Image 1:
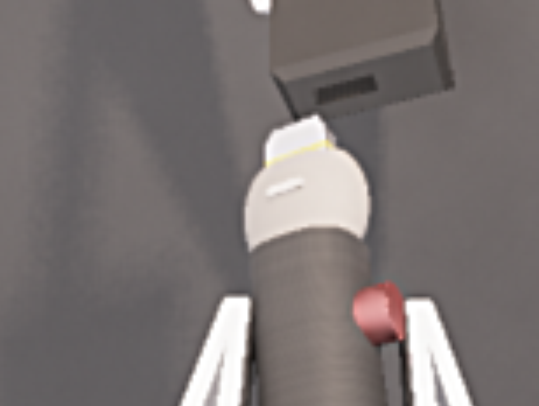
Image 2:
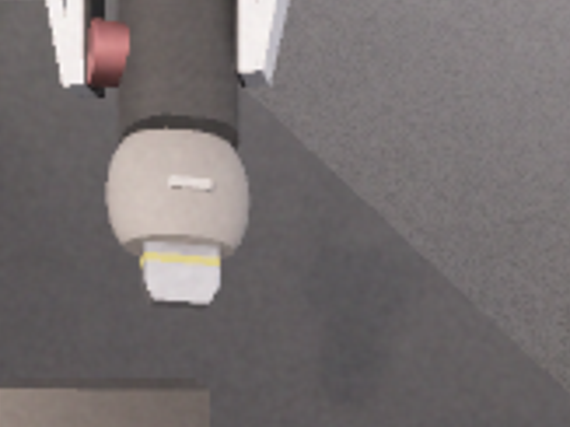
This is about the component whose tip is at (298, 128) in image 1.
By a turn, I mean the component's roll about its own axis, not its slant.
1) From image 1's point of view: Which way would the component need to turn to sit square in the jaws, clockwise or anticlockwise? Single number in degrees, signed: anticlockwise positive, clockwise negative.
-27.0

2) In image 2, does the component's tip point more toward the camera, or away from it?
Toward

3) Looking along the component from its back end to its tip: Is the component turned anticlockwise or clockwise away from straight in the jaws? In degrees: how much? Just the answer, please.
Anticlockwise, 27.0°

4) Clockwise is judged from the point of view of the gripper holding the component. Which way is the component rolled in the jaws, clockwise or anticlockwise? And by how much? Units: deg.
Anticlockwise, 27.0°
